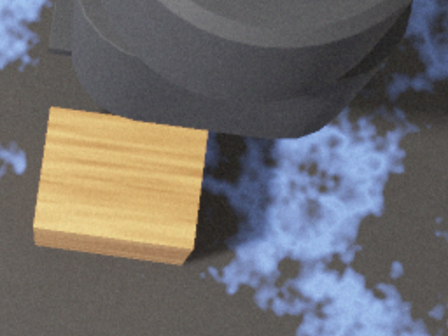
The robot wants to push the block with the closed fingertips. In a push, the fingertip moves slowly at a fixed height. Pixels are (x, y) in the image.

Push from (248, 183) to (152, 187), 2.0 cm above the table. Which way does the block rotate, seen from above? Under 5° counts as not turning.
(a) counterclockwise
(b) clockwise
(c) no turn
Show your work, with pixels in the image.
In the image, it goes mostly left.
The center of mass is at (118, 188).
The push's line passes through the center of mass.
Pushing left, through the center of mass, slides it with almost no turn.
Answer: c
